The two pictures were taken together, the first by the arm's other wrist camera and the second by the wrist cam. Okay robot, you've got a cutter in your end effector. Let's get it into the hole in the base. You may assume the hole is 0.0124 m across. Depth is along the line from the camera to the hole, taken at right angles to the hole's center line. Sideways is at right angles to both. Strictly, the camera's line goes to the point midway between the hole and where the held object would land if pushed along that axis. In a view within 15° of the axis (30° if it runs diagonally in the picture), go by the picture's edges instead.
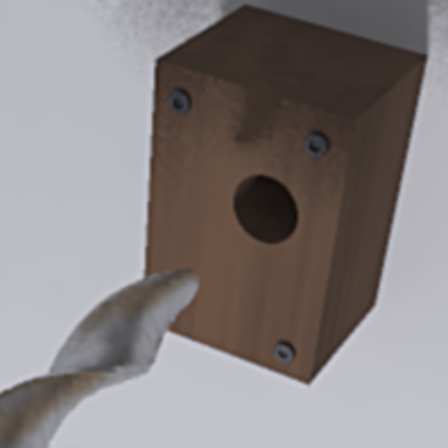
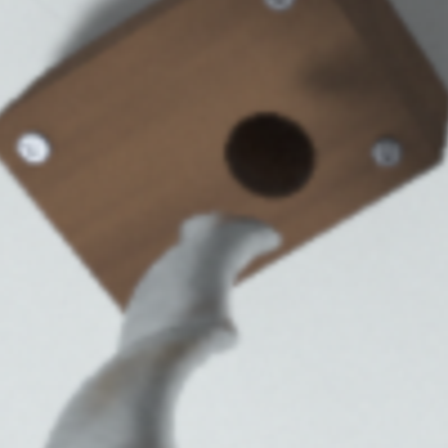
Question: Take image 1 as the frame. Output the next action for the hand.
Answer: It's lined up and straight, so slide it straight in.
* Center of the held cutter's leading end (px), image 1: (173, 292)
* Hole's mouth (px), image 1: (265, 209)
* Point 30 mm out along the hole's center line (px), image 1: (177, 289)
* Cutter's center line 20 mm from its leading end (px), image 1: (101, 357)
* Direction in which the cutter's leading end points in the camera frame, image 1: [0.47, -0.57, 0.67]
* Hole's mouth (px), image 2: (270, 155)
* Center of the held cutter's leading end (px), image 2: (230, 234)
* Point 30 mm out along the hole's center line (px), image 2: (231, 230)
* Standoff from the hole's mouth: 0.0313 m
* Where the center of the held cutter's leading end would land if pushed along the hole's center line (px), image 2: (270, 156)
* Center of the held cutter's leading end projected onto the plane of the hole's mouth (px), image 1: (265, 209)
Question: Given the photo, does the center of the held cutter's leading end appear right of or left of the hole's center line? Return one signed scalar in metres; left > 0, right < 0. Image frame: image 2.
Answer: -0.0001
